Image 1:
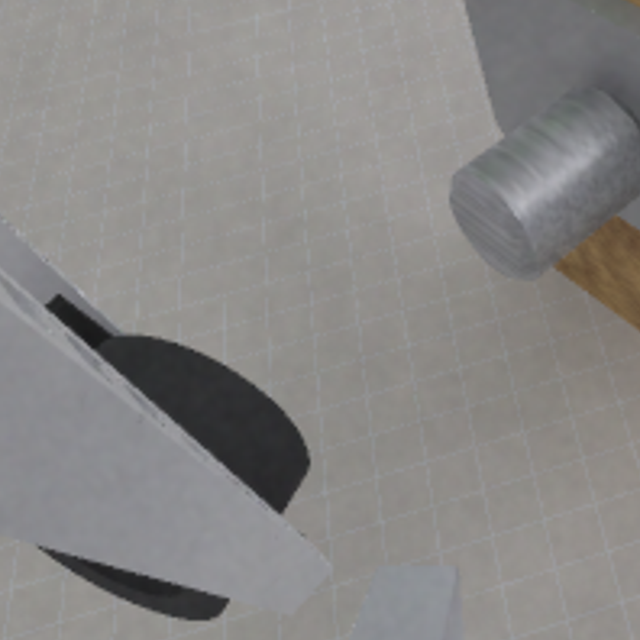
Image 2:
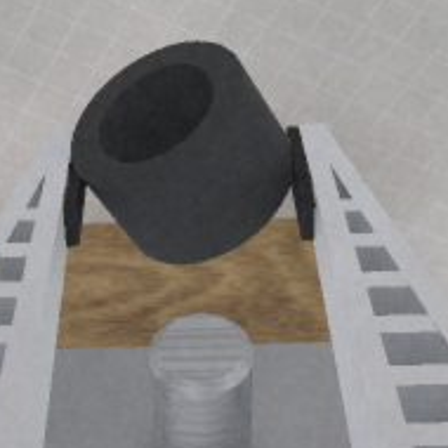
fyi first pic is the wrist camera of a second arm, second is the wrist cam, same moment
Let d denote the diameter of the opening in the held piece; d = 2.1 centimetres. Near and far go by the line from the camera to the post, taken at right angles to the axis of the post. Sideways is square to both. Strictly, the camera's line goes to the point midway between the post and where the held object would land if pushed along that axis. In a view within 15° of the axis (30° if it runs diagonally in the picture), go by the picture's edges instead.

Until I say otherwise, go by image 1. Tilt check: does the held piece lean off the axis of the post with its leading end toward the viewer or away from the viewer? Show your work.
If it were straight, the held piece would be seen about 86° from end-on
It's seen about 68° from end-on
Its tail end leans 86 - 68 = 18° toward the viewer, so its leading end points away from the viewer
Answer: away

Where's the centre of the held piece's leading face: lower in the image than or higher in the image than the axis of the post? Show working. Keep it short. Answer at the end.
Leading end at (203, 412), post at (484, 234)
Gap along the axis ≈ 45.6 mm
Pushed straight on, it lands at (470, 213)
Its miss has a component of 25.3 px toward the top of the picture
Scale that way ≈ 6.63 px/mm
Offset = 25.3 / 6.63 = 3.8 mm
Answer: higher

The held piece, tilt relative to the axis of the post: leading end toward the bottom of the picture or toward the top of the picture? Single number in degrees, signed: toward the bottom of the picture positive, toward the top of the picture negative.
-18

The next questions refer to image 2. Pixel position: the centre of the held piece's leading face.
(210, 188)

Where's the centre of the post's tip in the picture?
(200, 346)

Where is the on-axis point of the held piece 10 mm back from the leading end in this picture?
(183, 150)

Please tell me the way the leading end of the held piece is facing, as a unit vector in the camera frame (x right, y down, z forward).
[0.47, 0.69, 0.55]

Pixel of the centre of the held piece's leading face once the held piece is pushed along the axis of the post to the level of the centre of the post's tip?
(213, 359)

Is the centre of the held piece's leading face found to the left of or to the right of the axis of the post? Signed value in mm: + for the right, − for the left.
+2.4

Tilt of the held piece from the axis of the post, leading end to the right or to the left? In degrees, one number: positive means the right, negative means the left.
+26

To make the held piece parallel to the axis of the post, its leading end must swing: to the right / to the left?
left

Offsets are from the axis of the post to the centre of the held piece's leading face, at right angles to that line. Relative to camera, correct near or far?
Far

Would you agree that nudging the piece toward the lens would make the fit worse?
Yes
